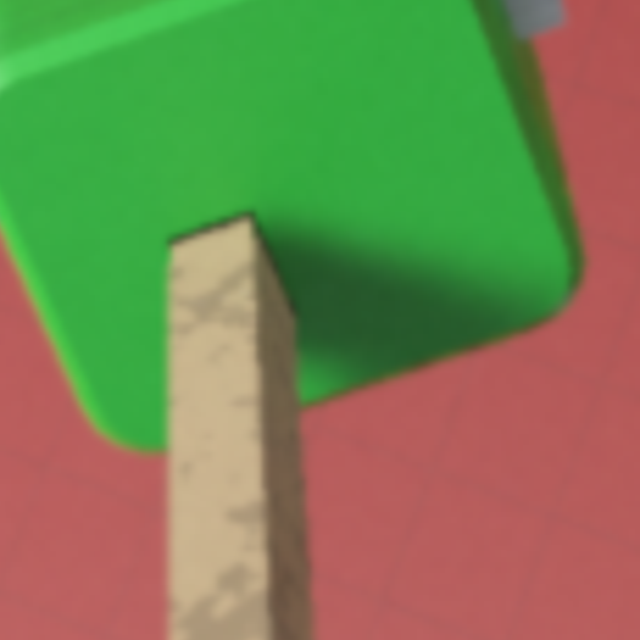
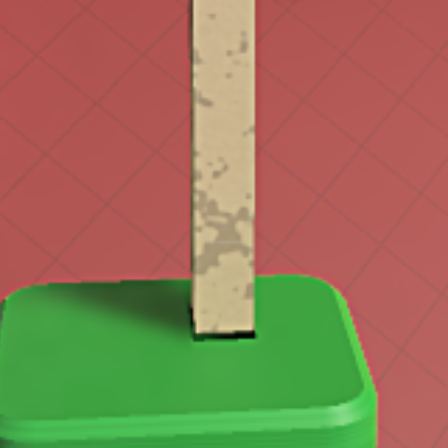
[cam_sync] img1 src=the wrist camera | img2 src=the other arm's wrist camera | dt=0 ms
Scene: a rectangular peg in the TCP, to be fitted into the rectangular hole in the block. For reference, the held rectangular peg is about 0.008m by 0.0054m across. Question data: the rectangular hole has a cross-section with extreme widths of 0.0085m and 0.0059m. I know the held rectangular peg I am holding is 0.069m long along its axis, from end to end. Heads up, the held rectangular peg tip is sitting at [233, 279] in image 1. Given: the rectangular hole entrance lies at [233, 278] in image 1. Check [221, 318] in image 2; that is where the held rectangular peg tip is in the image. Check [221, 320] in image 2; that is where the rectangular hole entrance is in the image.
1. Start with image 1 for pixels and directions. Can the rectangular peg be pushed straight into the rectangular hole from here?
Yes. It's lined up and straight, so guide it straight in.
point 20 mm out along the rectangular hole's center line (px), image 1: [236, 437]
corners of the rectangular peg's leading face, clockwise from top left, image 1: [182, 246], [245, 224], [283, 312], [220, 334]
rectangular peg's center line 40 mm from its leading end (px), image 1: [244, 636]
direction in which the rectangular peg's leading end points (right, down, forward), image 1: [-0.09, -0.40, 0.91]
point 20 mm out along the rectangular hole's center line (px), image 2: [221, 121]
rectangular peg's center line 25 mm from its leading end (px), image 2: [221, 66]
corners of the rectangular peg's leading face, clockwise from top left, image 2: [197, 305], [241, 303], [247, 333], [200, 335]
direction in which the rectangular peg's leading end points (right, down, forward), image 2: [-0.01, 0.97, 0.23]
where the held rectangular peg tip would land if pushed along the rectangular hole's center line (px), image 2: [221, 320]
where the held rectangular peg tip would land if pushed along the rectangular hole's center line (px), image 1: [233, 278]
